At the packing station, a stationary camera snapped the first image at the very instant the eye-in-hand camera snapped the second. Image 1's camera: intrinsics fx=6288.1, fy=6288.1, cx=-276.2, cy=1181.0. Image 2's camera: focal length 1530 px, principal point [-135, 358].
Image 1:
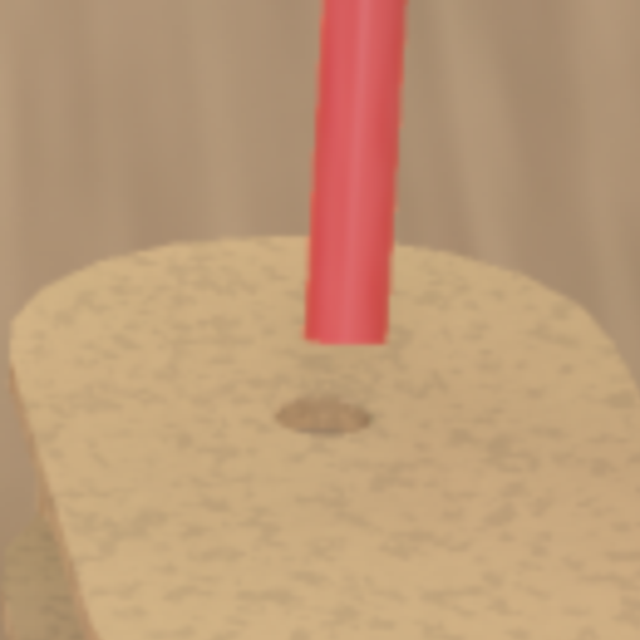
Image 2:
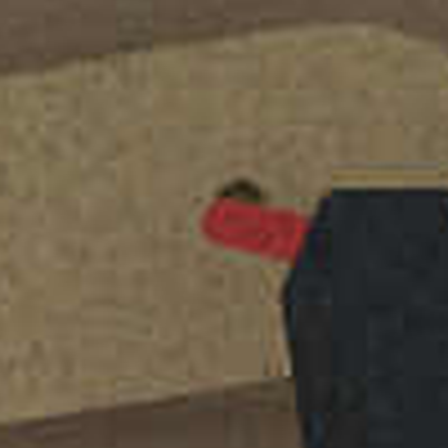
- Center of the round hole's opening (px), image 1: [322, 415]
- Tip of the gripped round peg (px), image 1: [345, 340]
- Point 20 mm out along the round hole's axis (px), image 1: [344, 34]
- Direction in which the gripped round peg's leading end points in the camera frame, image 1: [-0.03, 0.97, 0.24]
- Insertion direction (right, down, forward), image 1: [-0.01, 0.86, 0.50]
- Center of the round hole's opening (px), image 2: [241, 205]
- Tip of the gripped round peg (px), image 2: [223, 221]
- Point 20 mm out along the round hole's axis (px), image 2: [303, 232]
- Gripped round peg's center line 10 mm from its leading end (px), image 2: [285, 235]
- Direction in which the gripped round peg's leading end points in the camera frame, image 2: [-0.29, -0.20, 0.94]
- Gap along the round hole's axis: 5 mm
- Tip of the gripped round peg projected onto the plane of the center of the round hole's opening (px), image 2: [209, 215]
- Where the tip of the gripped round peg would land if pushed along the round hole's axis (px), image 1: [339, 438]
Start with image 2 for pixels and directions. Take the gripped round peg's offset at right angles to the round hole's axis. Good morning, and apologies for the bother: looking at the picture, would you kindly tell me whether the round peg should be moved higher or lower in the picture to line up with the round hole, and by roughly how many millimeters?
Higher, by 1 mm
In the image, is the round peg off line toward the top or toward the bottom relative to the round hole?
Toward the bottom
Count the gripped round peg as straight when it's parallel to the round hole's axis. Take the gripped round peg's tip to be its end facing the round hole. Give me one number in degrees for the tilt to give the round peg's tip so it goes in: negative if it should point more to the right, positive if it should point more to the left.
-17°
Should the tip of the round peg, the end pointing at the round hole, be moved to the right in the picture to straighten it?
Yes
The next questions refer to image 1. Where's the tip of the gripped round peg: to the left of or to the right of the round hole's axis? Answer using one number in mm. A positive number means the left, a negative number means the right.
-1
